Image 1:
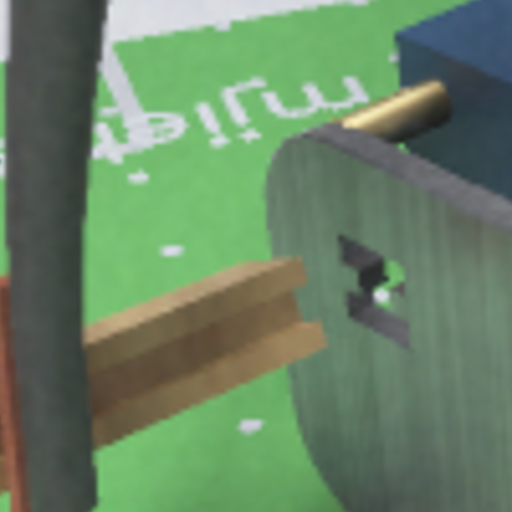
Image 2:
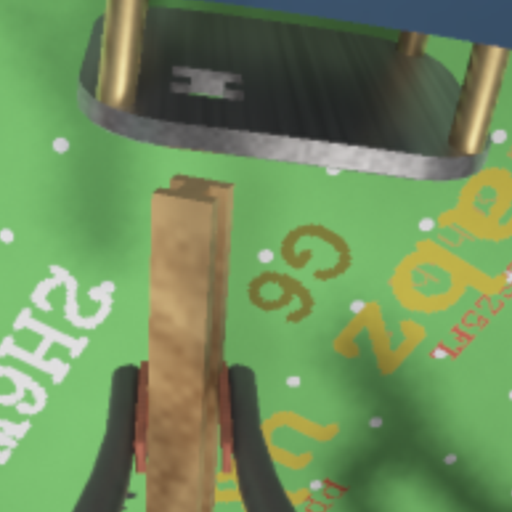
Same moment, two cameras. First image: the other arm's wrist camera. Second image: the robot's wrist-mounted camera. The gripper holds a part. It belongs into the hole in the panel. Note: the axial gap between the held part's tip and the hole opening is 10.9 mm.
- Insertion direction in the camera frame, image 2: [0.14, -0.83, -0.54]
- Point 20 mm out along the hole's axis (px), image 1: (212,373)
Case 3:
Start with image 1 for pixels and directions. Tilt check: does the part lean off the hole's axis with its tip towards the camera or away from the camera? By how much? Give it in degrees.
8° away
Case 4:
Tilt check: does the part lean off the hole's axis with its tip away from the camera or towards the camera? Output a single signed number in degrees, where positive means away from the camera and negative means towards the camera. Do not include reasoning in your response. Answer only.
+8
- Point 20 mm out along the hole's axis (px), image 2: (185,231)
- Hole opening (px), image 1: (374,292)
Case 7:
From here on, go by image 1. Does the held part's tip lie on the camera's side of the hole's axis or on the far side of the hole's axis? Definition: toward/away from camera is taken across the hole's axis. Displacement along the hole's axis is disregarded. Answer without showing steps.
Camera's side
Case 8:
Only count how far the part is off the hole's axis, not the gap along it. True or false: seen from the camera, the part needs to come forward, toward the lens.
False
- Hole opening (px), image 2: (203,107)
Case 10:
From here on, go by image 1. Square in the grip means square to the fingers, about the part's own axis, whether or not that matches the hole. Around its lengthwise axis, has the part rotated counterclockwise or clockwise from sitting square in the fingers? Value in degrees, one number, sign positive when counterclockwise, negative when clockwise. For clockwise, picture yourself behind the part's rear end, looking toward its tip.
+22
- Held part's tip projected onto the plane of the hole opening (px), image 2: (204,117)
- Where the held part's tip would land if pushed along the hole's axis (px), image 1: (371,261)
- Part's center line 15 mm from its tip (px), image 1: (163,355)
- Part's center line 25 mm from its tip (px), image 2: (187,343)
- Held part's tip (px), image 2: (193,188)
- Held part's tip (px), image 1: (284,304)
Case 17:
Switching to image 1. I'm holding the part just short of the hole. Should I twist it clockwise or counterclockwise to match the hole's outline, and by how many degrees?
Clockwise, 23 degrees.
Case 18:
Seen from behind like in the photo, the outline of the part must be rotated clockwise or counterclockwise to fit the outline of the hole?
clockwise
